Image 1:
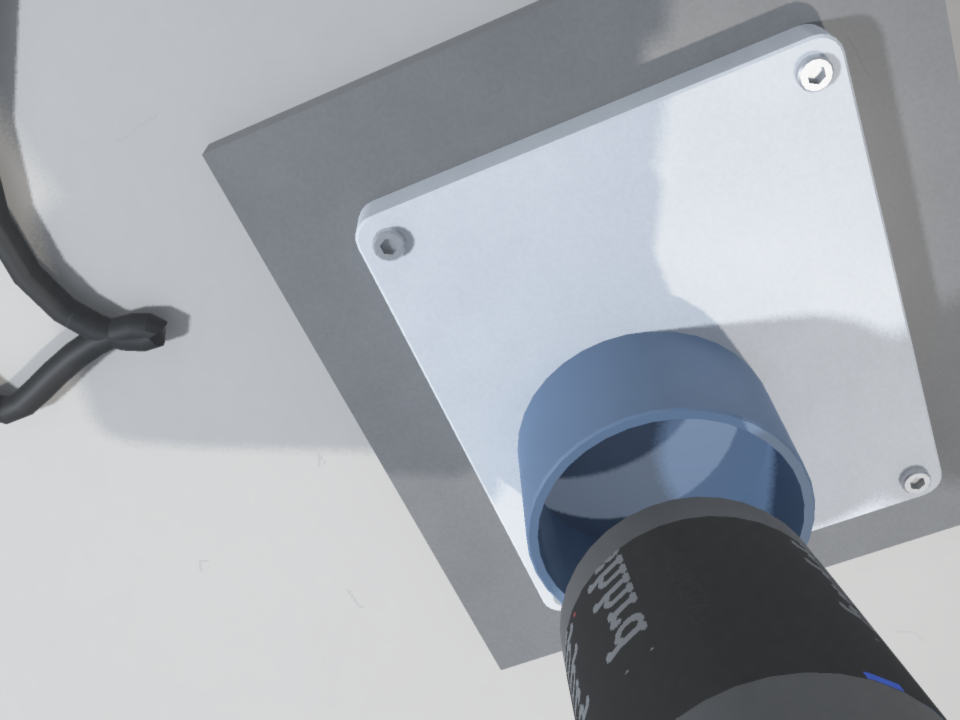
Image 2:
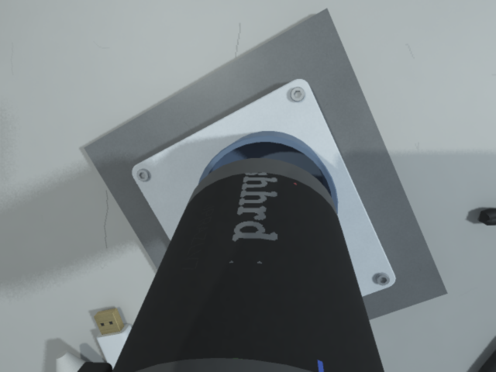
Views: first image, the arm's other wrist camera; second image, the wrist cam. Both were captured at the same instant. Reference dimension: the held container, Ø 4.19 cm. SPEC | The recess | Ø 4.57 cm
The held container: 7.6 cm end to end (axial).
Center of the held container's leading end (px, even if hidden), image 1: (691, 617)
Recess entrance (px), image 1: (670, 529)
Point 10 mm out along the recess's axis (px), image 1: (682, 569)
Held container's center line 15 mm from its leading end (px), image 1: (715, 668)
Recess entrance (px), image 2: (264, 208)
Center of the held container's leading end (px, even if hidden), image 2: (260, 221)
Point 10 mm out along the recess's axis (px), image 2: (262, 217)
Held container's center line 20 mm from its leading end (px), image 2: (257, 274)
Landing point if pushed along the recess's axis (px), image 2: (264, 202)
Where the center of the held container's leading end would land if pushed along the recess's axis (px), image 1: (669, 538)
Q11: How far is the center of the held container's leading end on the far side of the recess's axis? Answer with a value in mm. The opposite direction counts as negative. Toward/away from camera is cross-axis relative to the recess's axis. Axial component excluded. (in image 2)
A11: -2
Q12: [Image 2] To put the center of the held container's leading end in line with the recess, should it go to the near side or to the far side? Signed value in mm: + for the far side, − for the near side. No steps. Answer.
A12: 2
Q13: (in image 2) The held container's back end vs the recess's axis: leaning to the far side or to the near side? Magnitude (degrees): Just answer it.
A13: 16° to the far side
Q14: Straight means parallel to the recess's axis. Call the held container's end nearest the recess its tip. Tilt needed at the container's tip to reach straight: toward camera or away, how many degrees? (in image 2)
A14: Away, 16°
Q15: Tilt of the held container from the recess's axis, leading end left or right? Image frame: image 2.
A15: Left
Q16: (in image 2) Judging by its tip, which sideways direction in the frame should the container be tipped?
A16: Right
